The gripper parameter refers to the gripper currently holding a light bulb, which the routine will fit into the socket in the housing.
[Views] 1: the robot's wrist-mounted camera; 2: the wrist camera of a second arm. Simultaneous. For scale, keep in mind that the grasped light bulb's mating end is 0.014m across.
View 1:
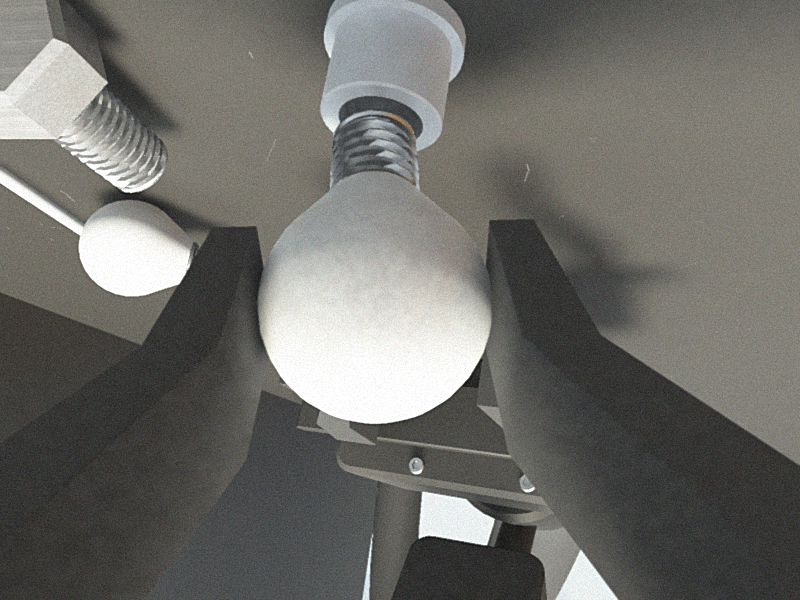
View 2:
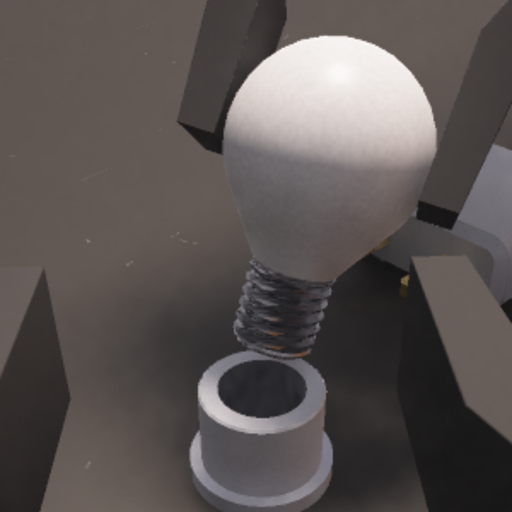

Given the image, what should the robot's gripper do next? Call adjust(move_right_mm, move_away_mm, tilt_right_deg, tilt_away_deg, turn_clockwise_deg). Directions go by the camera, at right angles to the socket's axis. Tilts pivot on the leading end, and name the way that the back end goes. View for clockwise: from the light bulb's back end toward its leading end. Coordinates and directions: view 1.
adjust(0.5, 4.5, -7, 17, 0)
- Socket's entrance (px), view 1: (380, 122)
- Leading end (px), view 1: (374, 140)
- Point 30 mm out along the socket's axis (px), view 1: (351, 284)
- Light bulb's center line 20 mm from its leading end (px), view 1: (375, 235)
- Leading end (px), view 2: (271, 341)
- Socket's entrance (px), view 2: (262, 387)
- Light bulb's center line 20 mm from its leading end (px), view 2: (305, 227)
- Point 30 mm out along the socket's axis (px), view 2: (263, 227)
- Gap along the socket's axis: 6.5 mm
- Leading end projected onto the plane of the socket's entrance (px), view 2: (271, 371)
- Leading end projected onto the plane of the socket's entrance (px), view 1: (380, 107)
